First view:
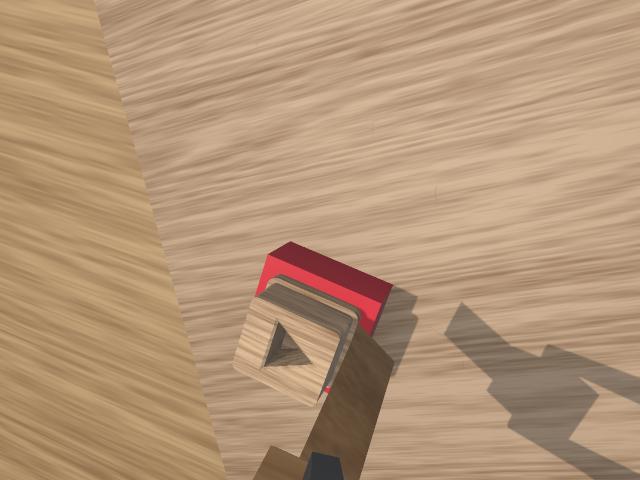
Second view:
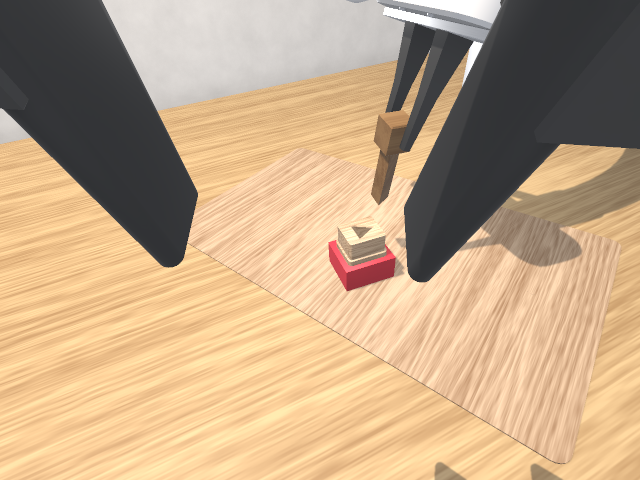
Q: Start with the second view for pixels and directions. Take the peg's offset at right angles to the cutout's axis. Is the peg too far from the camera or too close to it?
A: Too far from the camera, by 32.2 mm.

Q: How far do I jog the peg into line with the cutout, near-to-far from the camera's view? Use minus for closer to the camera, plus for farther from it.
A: -32.2 mm

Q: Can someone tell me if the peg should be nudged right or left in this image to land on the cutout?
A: It should be nudged left.

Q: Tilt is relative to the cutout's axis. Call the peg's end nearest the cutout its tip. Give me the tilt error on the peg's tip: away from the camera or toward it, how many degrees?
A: Away from the camera, 7°

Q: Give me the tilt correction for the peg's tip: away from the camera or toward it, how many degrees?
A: Toward the camera, 7°

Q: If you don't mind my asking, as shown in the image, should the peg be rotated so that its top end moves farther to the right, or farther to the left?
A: Its top end should move 8° farther to the left.

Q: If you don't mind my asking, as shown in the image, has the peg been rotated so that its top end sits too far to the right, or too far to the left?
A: Its top end sits 8° too far to the right.

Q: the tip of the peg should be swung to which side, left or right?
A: right
